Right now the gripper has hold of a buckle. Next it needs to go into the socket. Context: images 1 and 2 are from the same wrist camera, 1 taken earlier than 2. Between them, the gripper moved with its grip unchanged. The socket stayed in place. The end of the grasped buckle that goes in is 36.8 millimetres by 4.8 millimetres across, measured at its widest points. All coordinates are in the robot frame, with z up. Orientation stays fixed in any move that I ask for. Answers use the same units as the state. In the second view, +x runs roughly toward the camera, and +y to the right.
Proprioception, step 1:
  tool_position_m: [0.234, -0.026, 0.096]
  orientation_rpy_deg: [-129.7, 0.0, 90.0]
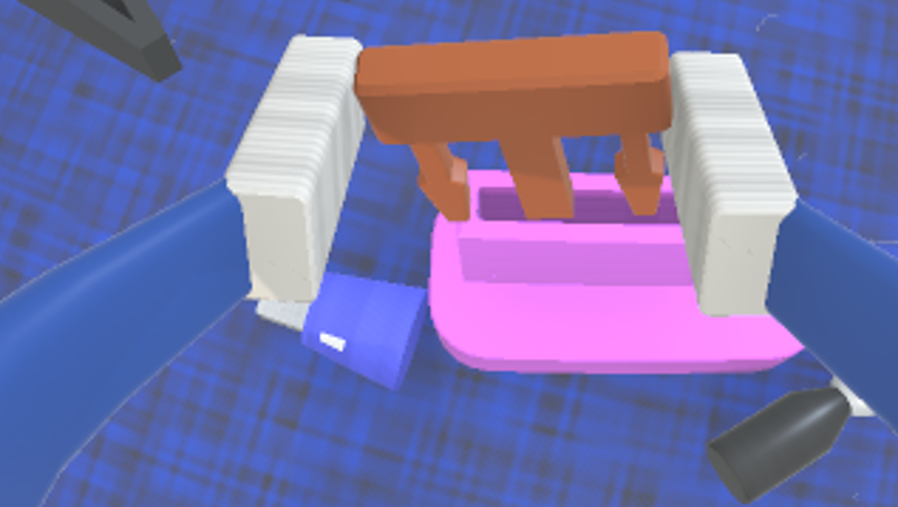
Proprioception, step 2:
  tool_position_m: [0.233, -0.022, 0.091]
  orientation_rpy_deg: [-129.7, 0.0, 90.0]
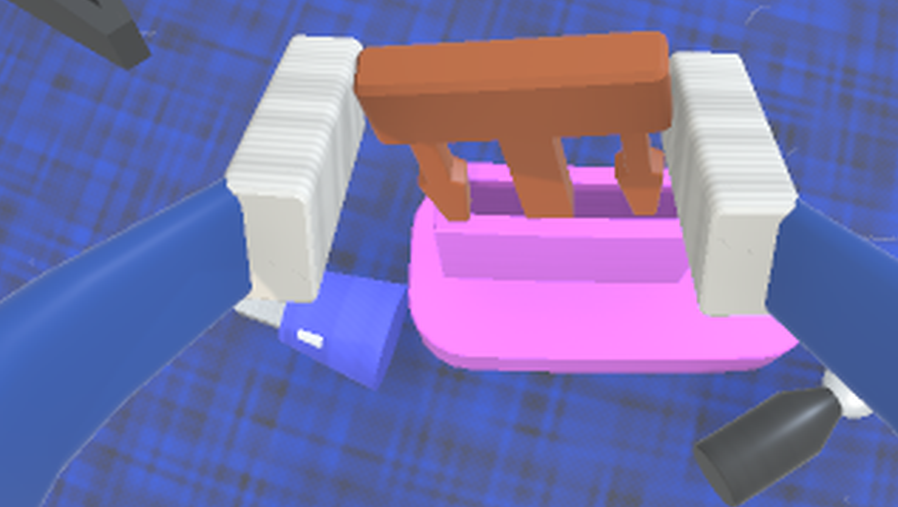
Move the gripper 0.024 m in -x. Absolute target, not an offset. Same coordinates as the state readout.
[0.209, -0.022, 0.091]
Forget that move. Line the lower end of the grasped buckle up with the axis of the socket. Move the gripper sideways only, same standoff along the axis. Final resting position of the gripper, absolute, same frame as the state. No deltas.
[0.231, -0.018, 0.091]
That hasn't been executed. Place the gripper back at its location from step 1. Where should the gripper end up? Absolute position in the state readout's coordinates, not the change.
[0.234, -0.026, 0.096]
